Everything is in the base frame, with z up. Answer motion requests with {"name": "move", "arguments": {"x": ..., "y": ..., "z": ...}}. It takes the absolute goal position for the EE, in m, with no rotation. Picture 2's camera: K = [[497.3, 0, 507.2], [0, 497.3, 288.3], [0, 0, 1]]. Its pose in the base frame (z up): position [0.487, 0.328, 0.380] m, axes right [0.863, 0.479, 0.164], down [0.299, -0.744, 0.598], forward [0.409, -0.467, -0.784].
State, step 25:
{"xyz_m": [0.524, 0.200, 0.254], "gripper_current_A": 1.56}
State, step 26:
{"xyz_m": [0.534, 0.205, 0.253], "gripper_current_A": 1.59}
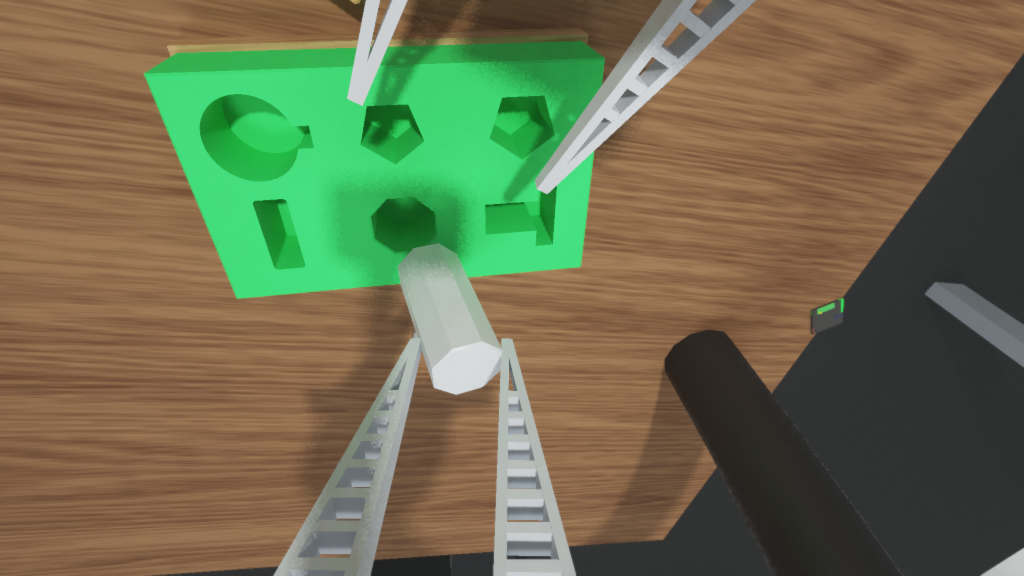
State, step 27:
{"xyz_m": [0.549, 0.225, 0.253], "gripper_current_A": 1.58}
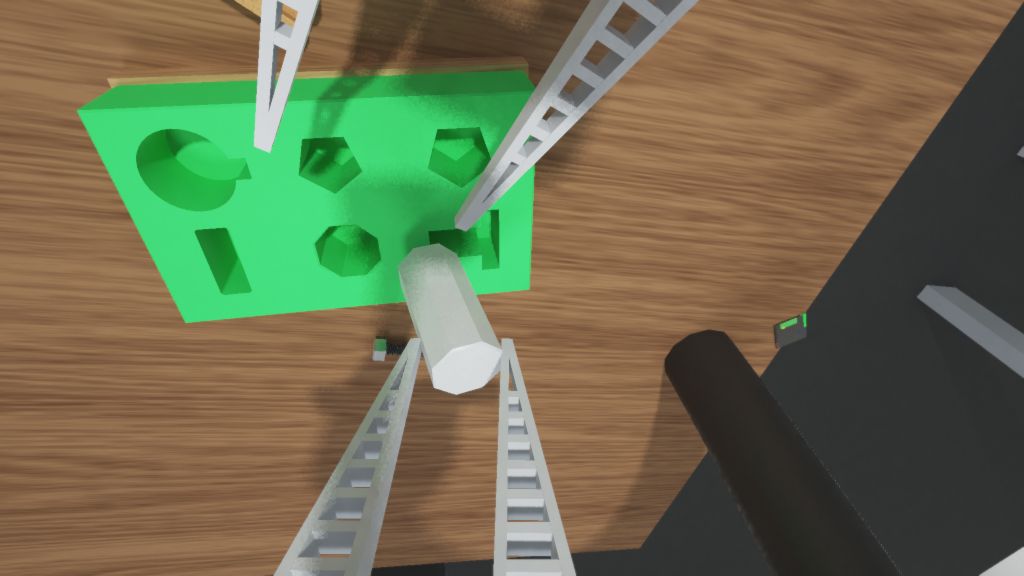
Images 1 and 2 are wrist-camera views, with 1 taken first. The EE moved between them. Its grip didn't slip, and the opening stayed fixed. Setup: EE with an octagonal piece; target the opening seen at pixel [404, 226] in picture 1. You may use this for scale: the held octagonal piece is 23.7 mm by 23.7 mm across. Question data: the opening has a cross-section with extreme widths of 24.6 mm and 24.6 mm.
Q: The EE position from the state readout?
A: [0.549, 0.225, 0.253]
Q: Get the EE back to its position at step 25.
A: {"name": "move", "arguments": {"x": 0.524, "y": 0.200, "z": 0.254}}
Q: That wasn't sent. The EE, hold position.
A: {"name": "move", "arguments": {"x": 0.549, "y": 0.225, "z": 0.253}}
